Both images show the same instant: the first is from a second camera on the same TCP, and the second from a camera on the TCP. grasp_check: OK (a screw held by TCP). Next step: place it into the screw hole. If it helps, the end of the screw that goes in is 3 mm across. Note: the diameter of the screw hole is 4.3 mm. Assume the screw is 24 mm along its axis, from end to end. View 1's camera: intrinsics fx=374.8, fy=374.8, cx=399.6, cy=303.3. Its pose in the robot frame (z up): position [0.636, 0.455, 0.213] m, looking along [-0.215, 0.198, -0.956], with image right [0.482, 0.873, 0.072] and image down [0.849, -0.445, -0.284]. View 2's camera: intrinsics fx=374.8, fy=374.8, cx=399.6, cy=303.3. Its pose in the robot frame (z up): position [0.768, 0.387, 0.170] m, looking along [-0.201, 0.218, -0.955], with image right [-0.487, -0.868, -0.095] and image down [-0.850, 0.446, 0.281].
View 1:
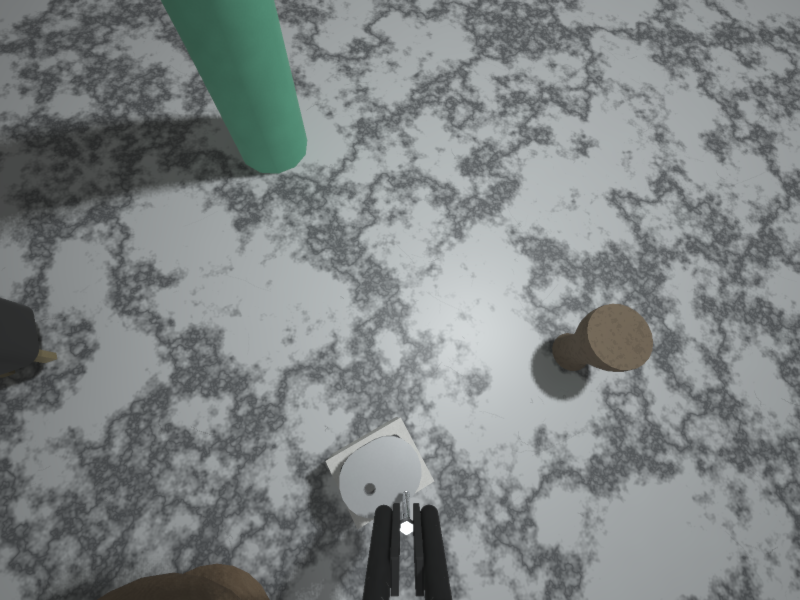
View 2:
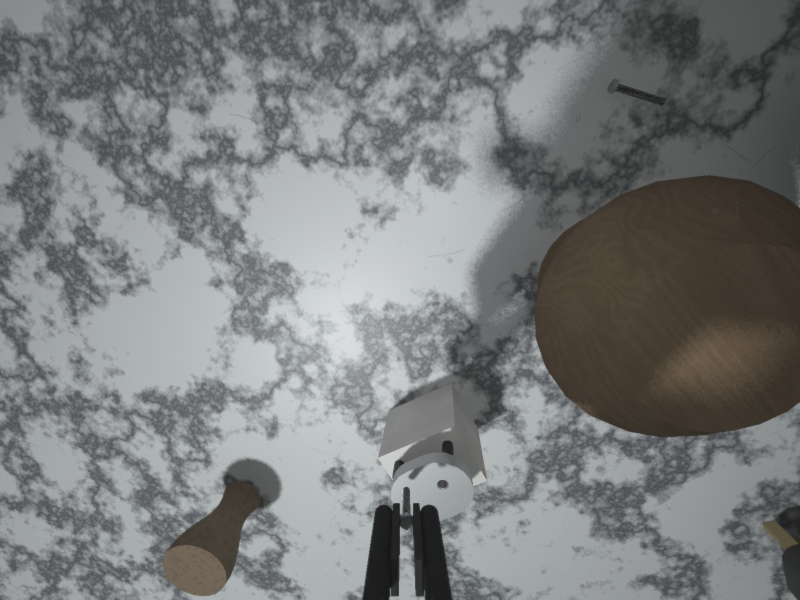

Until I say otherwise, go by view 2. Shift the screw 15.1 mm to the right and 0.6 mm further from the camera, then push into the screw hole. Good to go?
No. Tilt the screw's back end 4 degrees to the left and 17 degrees further from the camera, pivoting on its leading end. Then make that move, and push it straight in.

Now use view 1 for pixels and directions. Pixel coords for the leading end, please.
(406,493)

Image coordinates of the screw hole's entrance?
(369,489)

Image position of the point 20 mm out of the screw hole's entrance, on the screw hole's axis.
(369,499)

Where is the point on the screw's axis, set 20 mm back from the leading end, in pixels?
(406,522)

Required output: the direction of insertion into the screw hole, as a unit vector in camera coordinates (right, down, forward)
[-0.07, 0.28, 0.96]

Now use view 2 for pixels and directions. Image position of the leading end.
(406,489)

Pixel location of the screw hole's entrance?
(442,484)

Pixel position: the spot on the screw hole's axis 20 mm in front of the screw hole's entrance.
(443,524)

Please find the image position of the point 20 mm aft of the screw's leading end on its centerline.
(406,517)

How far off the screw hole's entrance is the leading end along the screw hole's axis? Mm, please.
5.3 mm

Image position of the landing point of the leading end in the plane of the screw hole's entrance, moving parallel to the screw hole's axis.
(407,480)

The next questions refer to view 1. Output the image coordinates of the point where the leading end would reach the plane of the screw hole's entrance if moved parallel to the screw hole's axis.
(405,491)
